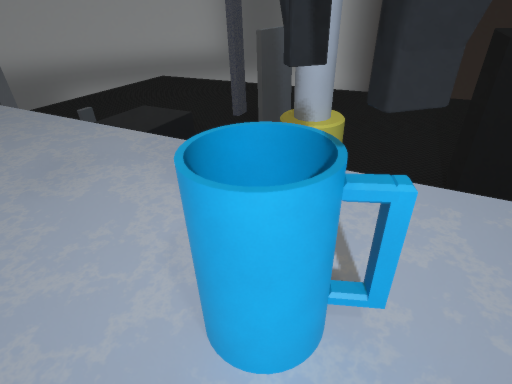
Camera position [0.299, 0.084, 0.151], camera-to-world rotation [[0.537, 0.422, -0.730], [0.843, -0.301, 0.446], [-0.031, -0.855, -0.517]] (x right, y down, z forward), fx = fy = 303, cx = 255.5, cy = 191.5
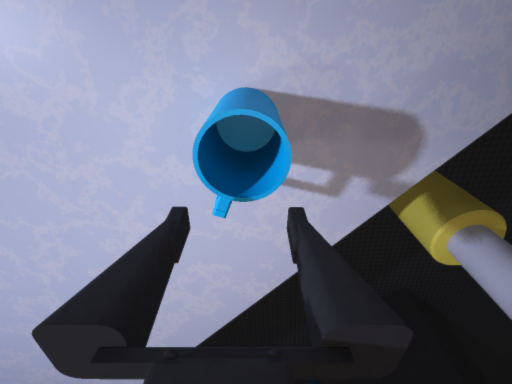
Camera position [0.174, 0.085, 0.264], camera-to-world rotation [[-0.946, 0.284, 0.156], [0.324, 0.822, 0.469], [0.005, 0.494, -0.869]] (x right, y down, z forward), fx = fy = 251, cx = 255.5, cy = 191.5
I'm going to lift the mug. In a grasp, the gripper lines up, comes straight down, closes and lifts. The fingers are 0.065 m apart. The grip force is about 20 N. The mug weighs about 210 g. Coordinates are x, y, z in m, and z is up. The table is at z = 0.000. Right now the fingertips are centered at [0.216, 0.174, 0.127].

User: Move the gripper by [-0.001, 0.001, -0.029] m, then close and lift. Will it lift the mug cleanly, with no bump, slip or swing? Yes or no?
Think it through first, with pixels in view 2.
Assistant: Open fingertips: [199, 196] and [284, 197]
Their height above the table: 0.099 m
Way in: clear.
The fingers overlap it by 0.004 m from their tips.
They meet a corner or a slope.
That's too steep for friction to hold.
Answer: No

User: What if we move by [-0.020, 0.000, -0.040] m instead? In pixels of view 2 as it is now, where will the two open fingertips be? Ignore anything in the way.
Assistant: [223, 181] and [305, 181]

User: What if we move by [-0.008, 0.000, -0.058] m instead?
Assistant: [213, 176] and [288, 176]
